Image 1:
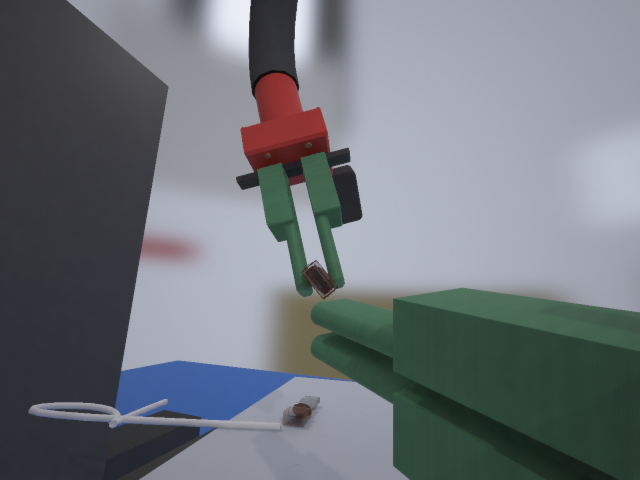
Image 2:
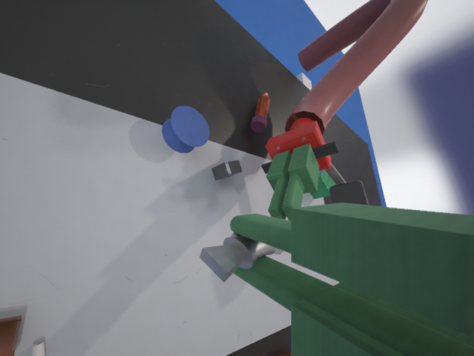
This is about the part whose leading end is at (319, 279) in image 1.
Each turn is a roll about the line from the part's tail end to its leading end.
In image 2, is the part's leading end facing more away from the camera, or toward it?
Away
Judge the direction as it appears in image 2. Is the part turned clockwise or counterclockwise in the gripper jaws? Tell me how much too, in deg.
Clockwise, 26 degrees
